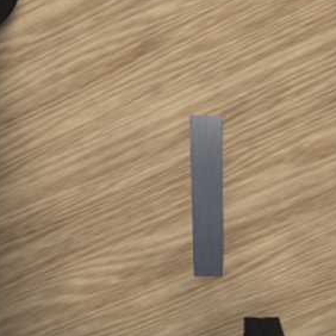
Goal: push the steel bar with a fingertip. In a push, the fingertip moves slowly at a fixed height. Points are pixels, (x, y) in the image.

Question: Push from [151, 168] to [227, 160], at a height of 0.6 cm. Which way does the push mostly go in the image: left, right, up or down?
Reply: right

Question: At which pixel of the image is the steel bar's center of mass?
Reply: [207, 198]

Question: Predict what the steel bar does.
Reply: It slides, and turns clockwise by about 25° (seen from above).
